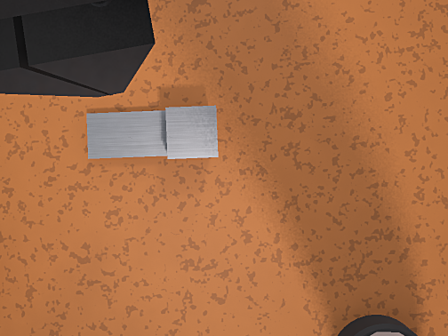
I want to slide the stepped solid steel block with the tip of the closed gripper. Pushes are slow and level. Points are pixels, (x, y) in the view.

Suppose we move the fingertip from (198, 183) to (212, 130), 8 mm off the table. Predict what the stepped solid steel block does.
It slides, and turns counterclockwise by about 35° (seen from above).
